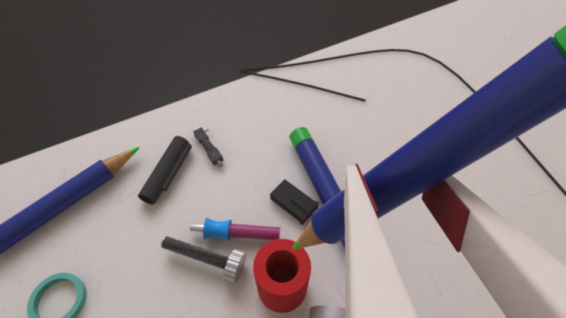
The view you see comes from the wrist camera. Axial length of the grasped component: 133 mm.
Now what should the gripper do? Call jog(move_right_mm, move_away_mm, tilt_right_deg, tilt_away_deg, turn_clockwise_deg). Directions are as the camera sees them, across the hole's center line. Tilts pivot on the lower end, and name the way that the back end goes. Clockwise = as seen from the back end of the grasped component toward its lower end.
jog(-5.5, -0.2, -30, -4, 0)
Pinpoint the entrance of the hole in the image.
(282, 265)
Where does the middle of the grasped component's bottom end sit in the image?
(294, 247)
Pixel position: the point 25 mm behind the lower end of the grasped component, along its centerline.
(326, 226)
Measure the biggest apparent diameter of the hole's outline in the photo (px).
33
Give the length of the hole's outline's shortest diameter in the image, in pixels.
32
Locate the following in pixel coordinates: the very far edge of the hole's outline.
(282, 250)
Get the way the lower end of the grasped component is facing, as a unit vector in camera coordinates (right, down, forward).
[-0.50, 0.52, 0.70]
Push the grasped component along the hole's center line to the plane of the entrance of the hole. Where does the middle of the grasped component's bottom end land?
(292, 266)
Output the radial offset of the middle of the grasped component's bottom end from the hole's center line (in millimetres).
5.5
